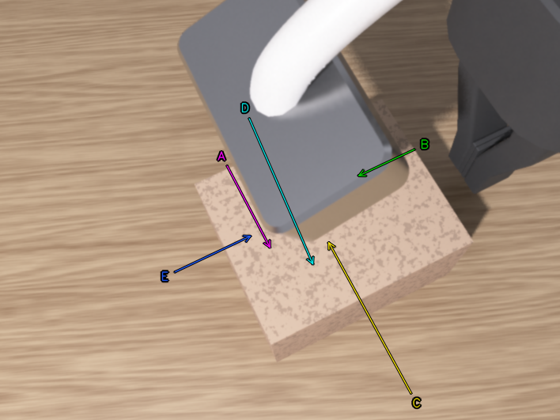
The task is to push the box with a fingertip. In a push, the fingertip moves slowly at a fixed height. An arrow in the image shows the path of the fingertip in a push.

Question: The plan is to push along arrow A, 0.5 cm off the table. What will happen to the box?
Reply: It slides, and turns counterclockwise by about 25° (seen from above).
